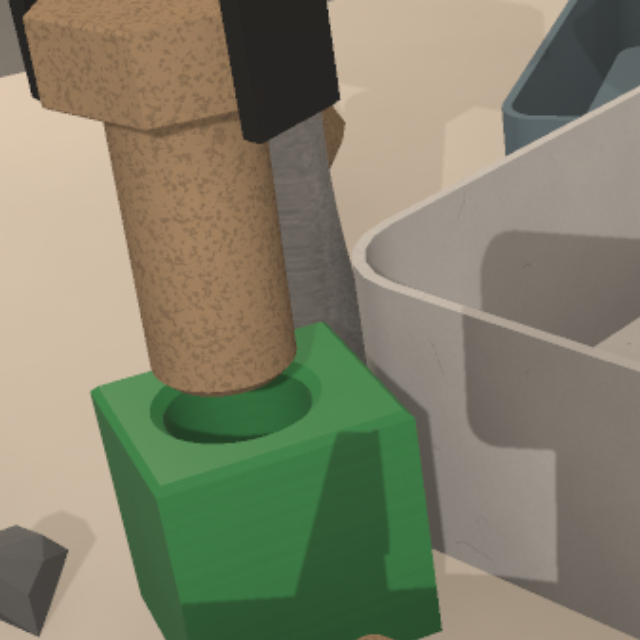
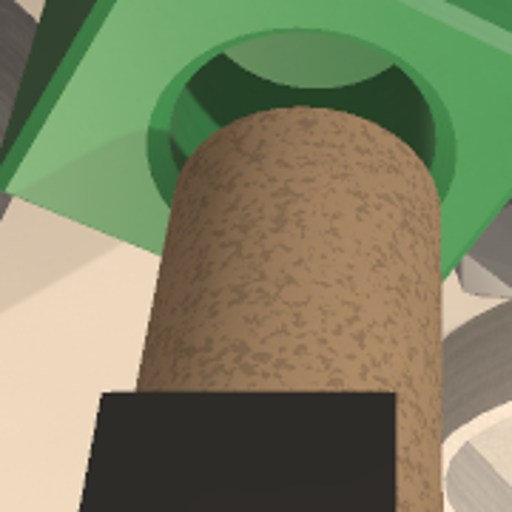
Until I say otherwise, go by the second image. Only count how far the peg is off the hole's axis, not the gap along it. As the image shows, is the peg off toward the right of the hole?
Yes

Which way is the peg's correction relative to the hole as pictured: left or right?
Left
